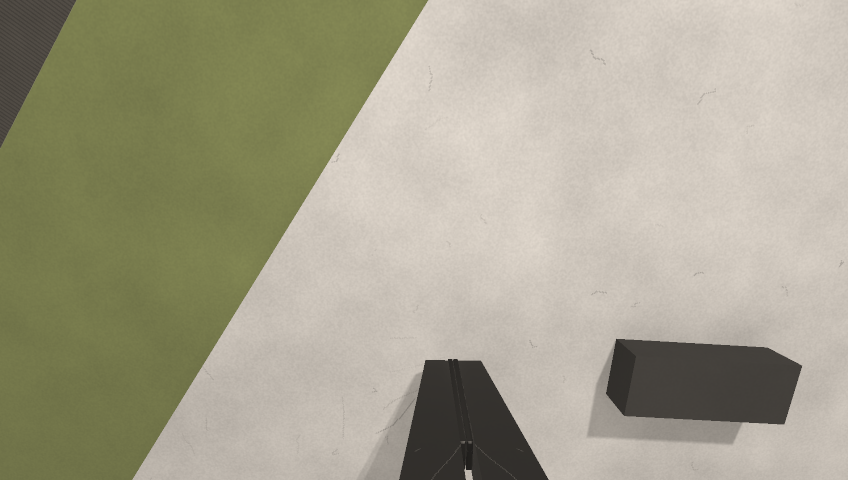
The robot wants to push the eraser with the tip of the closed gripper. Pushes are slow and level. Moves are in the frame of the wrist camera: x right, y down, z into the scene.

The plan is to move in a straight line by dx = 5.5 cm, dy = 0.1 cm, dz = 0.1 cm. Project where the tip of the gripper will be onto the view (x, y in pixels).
[628, 372]

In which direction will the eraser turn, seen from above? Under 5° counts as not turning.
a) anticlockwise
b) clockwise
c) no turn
c
